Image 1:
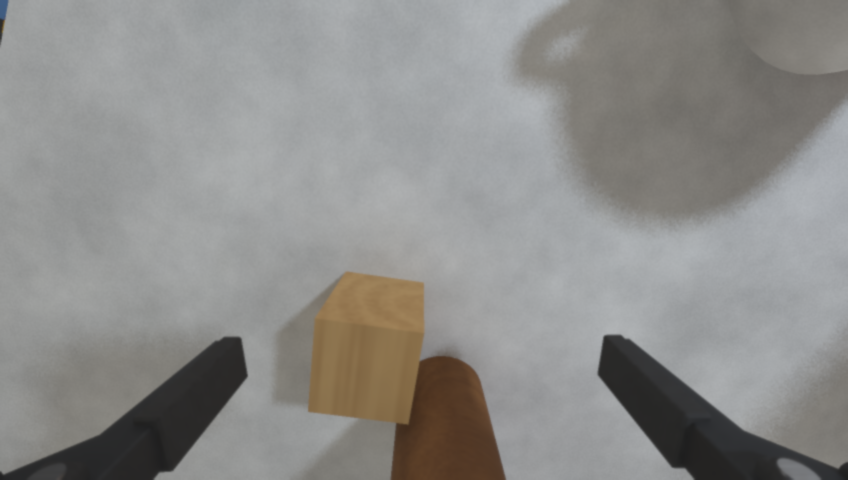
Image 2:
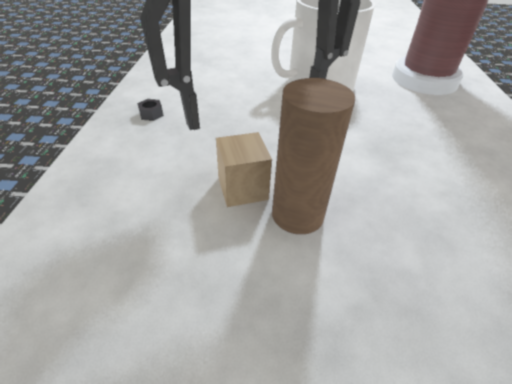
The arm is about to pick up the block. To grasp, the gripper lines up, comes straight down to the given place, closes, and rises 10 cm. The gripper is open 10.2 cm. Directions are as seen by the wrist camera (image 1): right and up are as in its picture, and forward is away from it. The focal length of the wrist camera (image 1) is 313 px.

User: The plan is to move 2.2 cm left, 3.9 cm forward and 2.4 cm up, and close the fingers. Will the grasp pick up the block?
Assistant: No

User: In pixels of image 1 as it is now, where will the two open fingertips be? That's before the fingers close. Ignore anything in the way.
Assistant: [246, 263] and [494, 262]

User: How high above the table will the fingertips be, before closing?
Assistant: 1.9 cm

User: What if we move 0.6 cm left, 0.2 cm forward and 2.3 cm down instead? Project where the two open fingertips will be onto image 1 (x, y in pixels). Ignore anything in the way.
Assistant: [227, 432] and [575, 430]

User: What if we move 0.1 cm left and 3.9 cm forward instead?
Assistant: [296, 321] and [543, 320]
